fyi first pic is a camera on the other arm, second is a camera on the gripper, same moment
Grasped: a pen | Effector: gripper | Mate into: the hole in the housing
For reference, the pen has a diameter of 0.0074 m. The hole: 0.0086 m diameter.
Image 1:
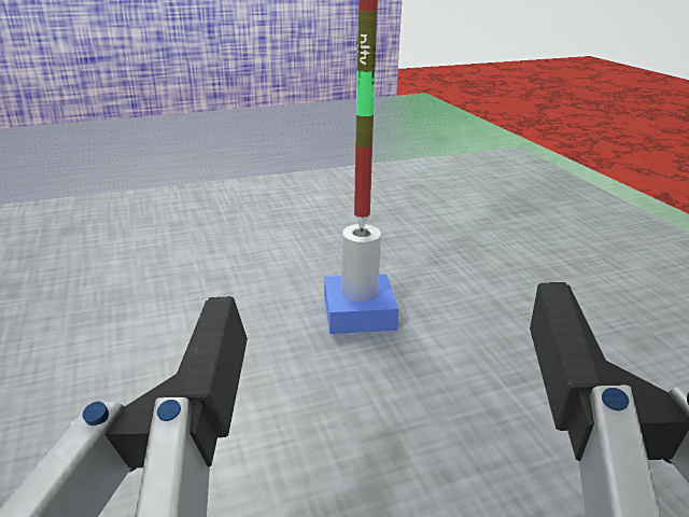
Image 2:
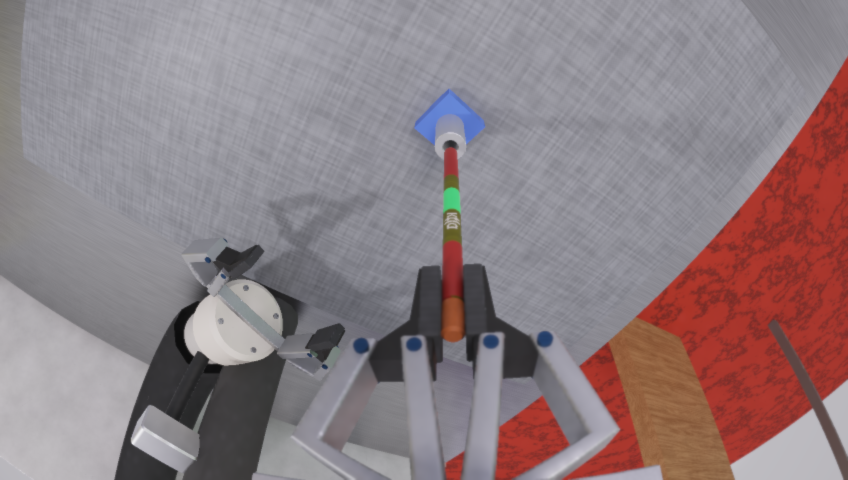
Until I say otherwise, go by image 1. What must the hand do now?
It's lined up and straight, so push it straight in.
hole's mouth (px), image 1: (361,232)
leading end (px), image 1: (361,231)
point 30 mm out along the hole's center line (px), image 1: (364,171)
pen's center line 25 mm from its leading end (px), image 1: (363,181)
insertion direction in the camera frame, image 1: [-0.02, 0.88, 0.48]
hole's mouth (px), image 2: (450,147)
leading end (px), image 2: (450,147)
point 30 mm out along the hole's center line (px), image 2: (451,170)
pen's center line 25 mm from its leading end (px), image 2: (450,166)
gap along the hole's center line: 0.2 mm
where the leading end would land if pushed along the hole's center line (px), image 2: (450,147)
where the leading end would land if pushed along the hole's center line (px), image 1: (361,232)
